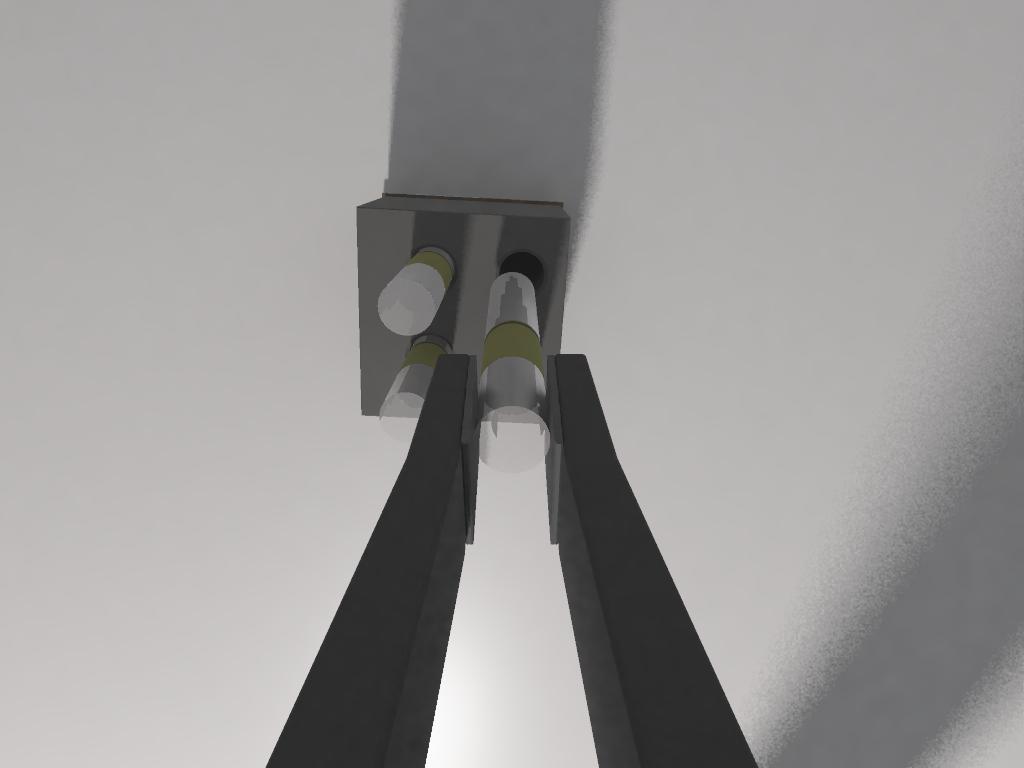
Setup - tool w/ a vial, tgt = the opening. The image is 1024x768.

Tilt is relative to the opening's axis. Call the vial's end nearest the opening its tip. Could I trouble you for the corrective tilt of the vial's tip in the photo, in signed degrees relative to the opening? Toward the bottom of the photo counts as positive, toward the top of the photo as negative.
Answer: +4°
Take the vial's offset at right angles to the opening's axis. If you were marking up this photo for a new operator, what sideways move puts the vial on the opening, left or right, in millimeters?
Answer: Right, 2.8 mm
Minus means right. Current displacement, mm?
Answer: 2.8 mm
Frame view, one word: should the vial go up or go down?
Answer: up
